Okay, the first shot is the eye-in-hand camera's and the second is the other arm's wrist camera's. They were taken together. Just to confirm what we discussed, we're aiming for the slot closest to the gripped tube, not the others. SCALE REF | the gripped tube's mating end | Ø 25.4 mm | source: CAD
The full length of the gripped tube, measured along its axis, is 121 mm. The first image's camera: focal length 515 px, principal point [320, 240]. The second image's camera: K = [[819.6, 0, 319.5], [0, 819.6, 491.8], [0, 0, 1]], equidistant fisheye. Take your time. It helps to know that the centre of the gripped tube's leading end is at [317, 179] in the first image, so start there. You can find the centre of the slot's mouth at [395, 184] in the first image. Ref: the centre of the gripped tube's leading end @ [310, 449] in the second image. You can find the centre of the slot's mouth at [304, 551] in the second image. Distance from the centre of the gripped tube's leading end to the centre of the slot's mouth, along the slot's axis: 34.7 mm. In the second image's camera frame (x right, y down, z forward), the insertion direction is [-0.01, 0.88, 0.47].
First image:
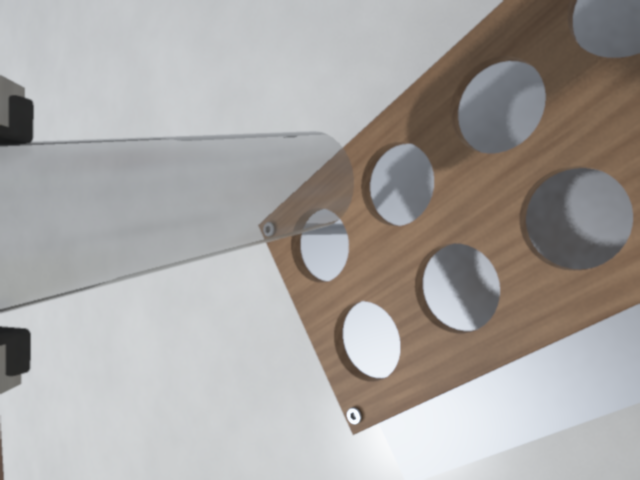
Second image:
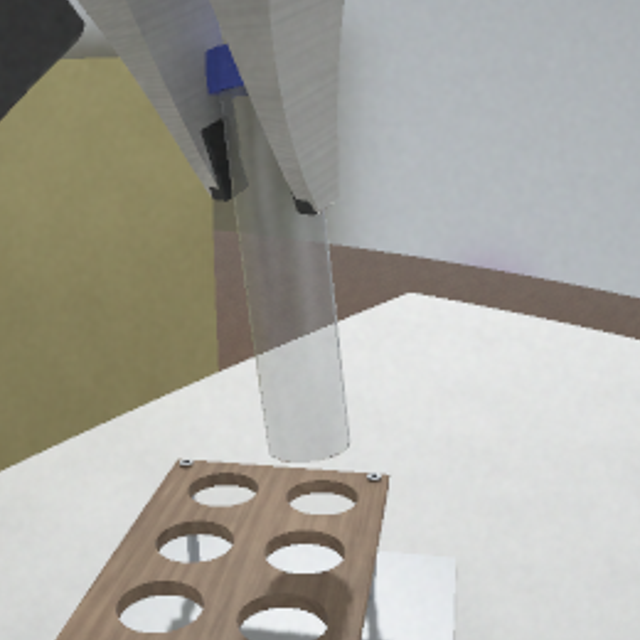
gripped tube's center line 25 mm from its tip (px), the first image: [248, 190]
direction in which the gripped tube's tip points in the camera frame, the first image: [0.62, -0.18, 0.76]
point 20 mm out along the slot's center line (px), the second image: [304, 496]
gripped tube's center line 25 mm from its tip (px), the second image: [300, 371]
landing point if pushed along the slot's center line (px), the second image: [310, 545]
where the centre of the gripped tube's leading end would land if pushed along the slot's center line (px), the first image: [386, 187]
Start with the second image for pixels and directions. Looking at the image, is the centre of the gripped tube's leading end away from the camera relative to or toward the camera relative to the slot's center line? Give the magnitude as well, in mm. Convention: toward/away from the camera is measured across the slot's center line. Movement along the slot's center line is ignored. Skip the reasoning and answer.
3.2 mm away
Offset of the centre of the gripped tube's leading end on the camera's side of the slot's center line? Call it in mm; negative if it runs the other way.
-3.2
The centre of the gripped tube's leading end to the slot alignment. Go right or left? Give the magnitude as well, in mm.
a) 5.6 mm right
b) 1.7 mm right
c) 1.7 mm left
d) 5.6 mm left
c
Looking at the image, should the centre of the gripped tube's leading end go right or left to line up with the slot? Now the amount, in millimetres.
1.7 mm left
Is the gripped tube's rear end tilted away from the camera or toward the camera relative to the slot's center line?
away
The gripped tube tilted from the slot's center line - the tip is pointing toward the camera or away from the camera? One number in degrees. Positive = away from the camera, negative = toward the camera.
-7
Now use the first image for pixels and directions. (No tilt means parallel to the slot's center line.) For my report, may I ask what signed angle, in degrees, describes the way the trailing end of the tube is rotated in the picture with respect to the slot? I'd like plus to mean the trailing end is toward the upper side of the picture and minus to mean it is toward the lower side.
-9°
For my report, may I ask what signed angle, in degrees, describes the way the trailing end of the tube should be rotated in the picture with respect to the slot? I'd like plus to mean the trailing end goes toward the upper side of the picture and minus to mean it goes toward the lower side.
+9°
